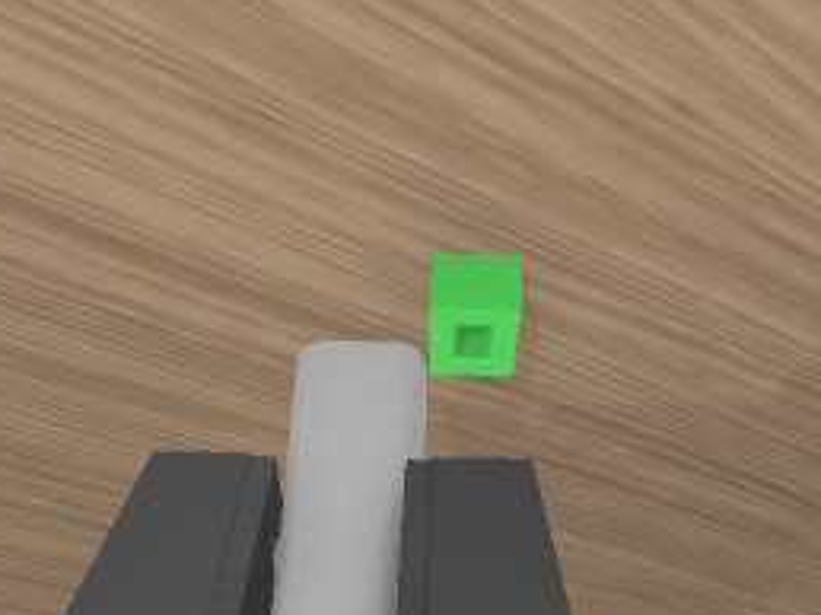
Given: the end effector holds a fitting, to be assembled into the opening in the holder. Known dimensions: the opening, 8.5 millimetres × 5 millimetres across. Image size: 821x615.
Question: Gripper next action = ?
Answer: Swing the fitting's rear end 18 degrees further from the camera, pivoting on its tip. Shift the fitting 13.4 mm to the right and 21.3 mm further from the camera. Then push it straight in.
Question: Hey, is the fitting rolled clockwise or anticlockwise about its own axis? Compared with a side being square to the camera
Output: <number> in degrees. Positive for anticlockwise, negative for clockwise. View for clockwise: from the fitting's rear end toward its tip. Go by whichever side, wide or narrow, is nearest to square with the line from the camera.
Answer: +8
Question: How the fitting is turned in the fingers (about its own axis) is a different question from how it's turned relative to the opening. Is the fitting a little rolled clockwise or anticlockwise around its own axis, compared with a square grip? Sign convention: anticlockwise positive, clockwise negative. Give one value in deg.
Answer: 0
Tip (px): (367, 367)
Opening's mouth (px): (472, 343)
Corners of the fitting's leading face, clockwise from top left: (347, 340), (385, 341), (386, 392), (350, 392)
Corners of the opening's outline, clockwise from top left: (456, 325), (491, 326), (488, 361), (455, 360)
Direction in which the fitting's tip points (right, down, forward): [0.03, -0.67, 0.74]
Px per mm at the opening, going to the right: 6.8
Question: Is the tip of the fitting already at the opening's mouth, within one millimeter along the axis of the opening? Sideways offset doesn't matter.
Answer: No
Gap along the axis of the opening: 20.0 mm
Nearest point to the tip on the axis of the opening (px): (469, 462)
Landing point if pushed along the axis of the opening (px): (381, 237)
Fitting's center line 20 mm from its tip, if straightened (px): (351, 527)
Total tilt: 18 degrees
